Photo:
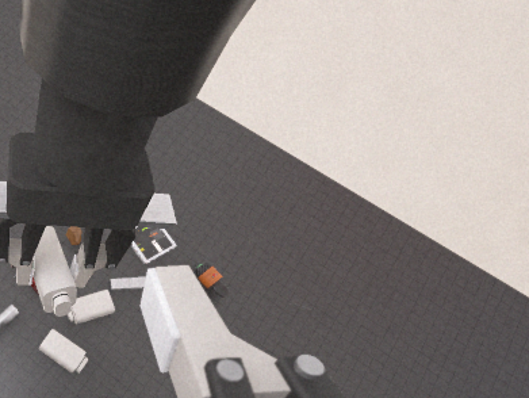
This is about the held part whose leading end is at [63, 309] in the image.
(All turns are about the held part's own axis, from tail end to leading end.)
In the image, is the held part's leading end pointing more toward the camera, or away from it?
toward

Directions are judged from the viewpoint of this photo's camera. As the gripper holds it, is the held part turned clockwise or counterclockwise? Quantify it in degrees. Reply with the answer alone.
10° counterclockwise

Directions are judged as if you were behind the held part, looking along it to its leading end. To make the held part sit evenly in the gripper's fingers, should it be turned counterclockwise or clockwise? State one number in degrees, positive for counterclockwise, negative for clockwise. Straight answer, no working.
10

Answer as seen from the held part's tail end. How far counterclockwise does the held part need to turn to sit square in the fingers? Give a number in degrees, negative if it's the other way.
10
